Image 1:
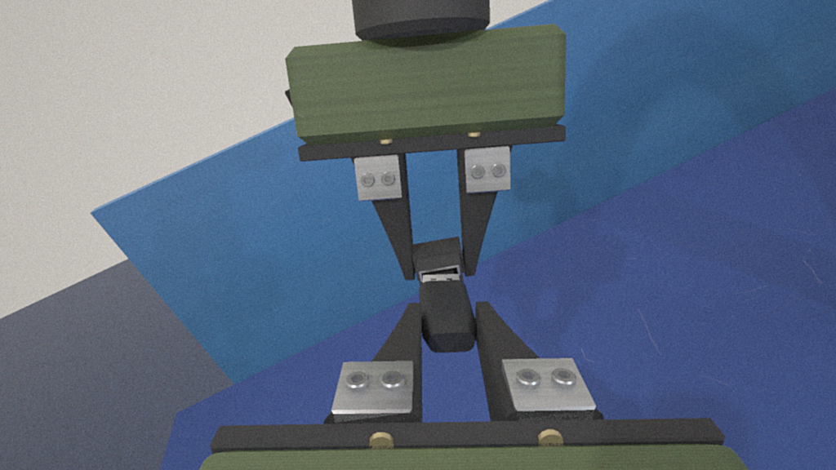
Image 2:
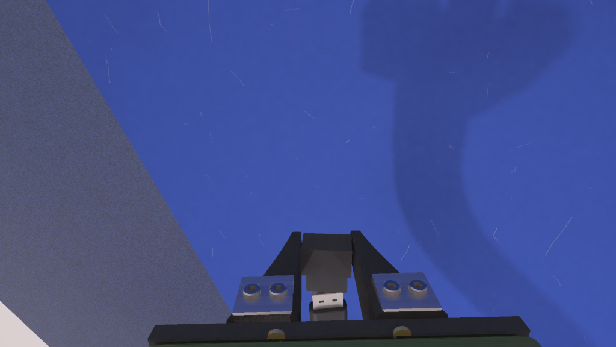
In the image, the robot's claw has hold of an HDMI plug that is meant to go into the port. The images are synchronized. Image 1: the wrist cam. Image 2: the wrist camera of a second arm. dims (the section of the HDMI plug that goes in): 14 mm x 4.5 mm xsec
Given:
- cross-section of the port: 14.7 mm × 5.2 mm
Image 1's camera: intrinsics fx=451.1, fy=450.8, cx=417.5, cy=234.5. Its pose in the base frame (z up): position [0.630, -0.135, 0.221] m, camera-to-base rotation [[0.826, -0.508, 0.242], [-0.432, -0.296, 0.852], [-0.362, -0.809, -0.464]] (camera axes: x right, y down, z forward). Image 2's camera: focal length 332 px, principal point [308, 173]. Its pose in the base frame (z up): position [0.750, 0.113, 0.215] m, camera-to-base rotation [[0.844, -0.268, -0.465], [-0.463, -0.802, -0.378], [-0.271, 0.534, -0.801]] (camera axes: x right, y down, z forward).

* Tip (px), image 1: [440, 279]
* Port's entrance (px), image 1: [440, 275]
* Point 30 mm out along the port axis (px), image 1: [443, 315]
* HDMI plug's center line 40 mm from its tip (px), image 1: [450, 337]
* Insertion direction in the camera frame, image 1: [0.00, -0.37, 0.93]
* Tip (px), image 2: [327, 290]
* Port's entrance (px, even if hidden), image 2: [327, 284]
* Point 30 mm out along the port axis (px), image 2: [327, 331]
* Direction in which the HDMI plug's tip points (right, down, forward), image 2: [-0.07, -0.90, -0.43]
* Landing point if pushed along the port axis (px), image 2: [327, 284]
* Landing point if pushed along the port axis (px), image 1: [440, 275]
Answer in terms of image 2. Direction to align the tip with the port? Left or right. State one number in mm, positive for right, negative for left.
0.0
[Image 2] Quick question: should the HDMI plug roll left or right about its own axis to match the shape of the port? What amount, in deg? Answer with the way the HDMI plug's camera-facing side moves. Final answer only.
Left, 9°
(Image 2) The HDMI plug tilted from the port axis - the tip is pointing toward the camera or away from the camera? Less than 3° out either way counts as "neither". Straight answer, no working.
neither
